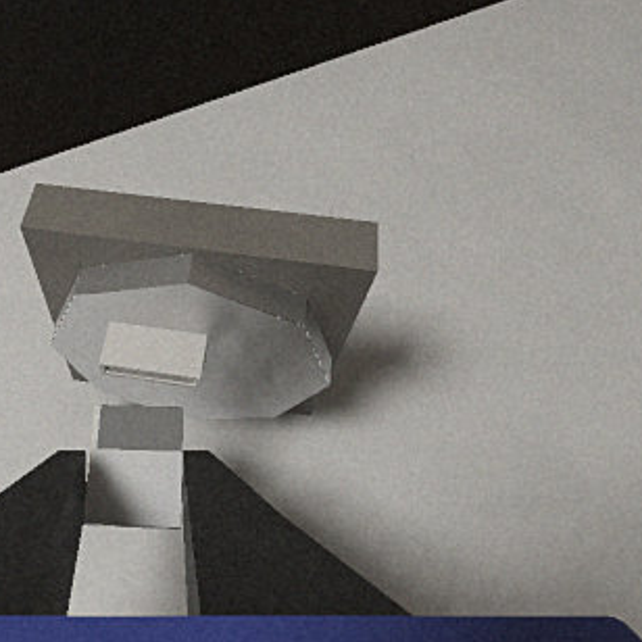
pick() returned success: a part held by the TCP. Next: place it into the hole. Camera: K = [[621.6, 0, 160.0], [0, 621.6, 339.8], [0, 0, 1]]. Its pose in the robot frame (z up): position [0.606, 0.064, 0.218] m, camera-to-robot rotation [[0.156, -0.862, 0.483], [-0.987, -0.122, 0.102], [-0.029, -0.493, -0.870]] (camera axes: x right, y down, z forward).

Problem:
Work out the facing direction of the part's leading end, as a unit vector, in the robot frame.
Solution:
[0.99, 0.11, -0.01]
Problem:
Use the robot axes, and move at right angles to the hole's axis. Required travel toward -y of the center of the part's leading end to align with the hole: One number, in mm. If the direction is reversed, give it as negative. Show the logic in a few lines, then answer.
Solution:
Move to the right ≈ 1.0 mm, along [-0.02, -0.99, -0.14]
Move further from the camera ≈ -0.2 mm, along [0.00, 0.14, -0.99]
y: 1.0 × -0.99 + -0.2 × 0.14 = -1.0 mm
So: 1.0
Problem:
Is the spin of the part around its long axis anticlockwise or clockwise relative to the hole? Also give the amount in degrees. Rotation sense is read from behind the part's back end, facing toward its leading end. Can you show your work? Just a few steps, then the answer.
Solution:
Across its leading end, its midline runs from (95, 405) to (183, 408)
Matched to the hole, that would run from (95, 405) to (183, 408)
So it's rolled about 0°
So: 0 deg
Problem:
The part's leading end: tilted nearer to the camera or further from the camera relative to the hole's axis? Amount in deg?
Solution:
1 deg further
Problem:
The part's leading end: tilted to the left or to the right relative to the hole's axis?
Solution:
left
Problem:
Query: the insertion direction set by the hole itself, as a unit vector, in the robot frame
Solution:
[1.00, -0.02, 0.00]
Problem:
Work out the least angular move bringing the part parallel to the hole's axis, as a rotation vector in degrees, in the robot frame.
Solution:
[0, 0, -8]
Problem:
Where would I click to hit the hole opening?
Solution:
(149, 376)
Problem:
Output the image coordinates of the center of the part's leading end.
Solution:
(139, 407)
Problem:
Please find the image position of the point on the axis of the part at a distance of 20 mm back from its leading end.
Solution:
(134, 479)
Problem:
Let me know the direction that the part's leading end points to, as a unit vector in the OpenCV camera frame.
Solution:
[0.04, -0.87, 0.50]
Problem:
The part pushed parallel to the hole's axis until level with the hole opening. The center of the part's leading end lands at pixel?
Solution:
(146, 375)
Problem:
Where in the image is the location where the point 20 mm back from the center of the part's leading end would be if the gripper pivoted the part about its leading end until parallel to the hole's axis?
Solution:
(124, 478)
